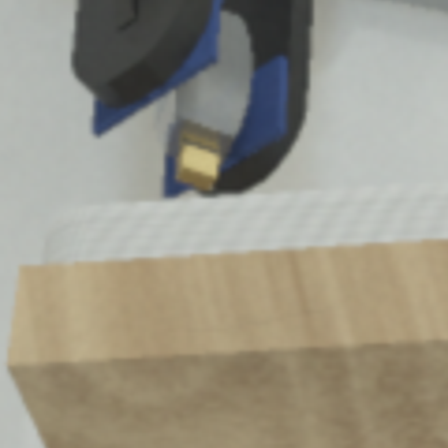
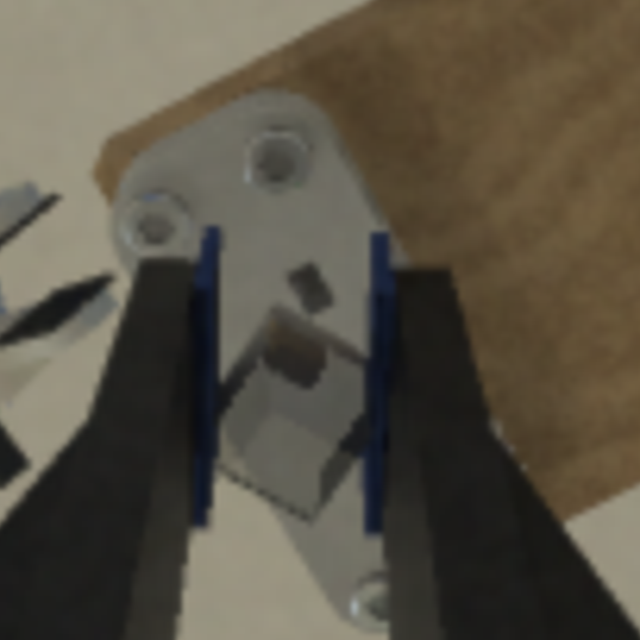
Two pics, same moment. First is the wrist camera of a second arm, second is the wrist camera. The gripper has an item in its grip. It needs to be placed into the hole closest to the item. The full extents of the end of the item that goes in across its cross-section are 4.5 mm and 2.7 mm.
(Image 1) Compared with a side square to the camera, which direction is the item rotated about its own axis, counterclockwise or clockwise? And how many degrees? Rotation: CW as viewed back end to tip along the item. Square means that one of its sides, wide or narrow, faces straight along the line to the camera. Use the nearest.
Unclear from this view: somewhere between 12° counterclockwise and 46° counterclockwise. I'd look again from closer, or from another side.

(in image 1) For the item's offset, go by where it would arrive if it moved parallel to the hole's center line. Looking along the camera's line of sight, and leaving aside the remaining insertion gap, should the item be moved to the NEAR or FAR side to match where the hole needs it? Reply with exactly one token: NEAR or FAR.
NEAR

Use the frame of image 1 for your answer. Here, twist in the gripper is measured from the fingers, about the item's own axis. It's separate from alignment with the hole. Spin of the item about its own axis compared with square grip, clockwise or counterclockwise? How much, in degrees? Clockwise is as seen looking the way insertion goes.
Hard to tell from this view: somewhere between 40° clockwise and 6° clockwise. I'd look again from closer, or from another side.

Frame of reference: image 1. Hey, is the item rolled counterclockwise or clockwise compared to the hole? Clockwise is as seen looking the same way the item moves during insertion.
counterclockwise
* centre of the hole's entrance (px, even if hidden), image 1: (219, 295)
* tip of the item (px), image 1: (196, 178)
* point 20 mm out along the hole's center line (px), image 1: (226, 174)
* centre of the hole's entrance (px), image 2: (311, 289)
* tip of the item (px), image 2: (295, 328)
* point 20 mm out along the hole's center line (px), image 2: (310, 366)
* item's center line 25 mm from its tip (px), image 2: (292, 449)
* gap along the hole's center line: 20.3 mm
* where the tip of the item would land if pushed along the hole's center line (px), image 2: (297, 252)
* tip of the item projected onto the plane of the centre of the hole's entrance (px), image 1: (188, 301)

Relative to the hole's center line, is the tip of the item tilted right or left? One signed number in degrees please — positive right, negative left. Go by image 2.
0
